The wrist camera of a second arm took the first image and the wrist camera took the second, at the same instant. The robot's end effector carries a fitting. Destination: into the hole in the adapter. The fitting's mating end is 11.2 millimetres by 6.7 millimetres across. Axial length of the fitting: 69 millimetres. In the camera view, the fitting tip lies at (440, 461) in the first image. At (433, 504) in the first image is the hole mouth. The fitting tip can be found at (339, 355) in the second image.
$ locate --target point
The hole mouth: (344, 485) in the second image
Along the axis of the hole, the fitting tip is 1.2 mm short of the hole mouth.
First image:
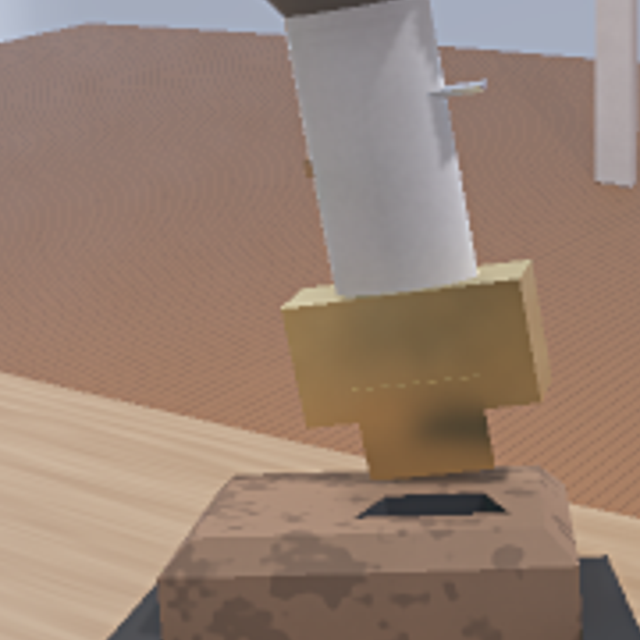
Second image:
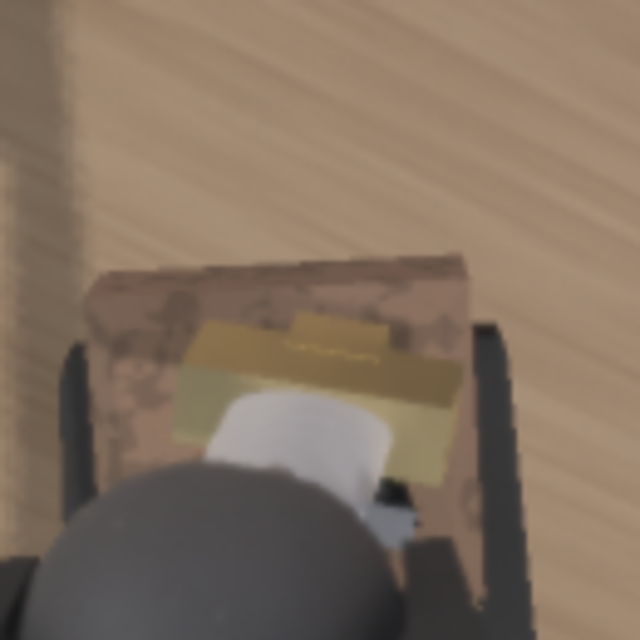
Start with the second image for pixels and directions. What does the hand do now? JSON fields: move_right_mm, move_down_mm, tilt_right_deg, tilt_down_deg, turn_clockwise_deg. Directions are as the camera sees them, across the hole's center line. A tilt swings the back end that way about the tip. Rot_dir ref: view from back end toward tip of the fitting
{"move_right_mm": 0.2, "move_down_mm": 11.2, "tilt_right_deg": 8, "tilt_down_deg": -8, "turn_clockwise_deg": -11}
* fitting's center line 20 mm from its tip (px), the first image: (397, 239)
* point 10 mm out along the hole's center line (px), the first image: (428, 382)
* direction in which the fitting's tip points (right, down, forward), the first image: [0.15, 0.95, 0.29]
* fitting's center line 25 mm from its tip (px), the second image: (291, 469)
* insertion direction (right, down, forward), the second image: [-0.06, -0.15, 0.99]
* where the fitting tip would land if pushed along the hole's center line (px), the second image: (340, 352)
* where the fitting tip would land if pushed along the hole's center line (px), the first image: (441, 474)
